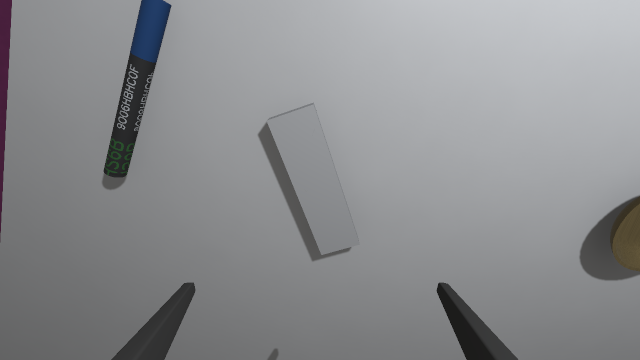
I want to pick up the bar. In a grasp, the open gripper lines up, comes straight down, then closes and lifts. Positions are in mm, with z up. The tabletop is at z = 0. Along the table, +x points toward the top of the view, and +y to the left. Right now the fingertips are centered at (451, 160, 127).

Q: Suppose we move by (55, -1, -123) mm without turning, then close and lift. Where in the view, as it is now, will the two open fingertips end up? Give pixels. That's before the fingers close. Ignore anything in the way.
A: (250, 115) and (385, 116)

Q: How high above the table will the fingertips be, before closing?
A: 4 mm

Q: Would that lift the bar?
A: Yes.
